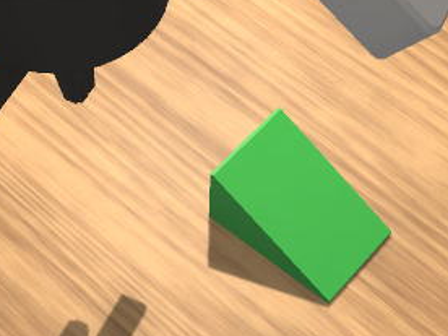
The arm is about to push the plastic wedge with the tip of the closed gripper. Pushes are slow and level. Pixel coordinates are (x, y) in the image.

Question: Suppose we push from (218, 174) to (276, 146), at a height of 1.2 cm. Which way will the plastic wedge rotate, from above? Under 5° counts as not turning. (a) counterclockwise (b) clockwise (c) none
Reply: b
